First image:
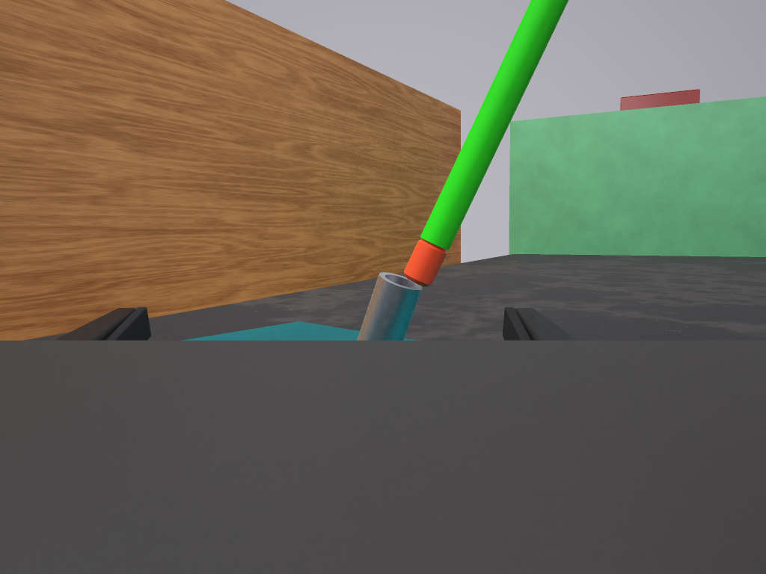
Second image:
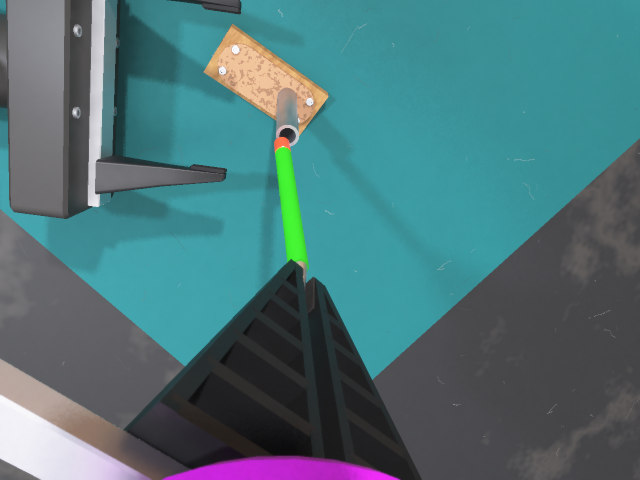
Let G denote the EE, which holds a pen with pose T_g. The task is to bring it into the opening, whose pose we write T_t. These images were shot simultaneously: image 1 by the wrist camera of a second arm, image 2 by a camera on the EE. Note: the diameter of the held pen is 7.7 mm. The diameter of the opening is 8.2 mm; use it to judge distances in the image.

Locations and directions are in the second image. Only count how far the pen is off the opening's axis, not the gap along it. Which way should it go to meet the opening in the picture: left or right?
Right
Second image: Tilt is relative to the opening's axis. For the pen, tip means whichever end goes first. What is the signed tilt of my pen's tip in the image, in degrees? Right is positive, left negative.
-4°
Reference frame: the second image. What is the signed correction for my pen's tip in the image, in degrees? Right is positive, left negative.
4°
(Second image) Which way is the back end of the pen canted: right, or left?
It's canted right.
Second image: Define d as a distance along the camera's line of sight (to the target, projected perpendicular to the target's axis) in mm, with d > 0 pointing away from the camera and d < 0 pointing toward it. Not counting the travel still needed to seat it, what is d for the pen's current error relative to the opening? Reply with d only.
3
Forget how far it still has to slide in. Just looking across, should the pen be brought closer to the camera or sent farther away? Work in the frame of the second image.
closer
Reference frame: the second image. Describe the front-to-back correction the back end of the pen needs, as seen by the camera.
Leaning toward the camera
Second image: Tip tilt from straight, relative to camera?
7° toward the camera.
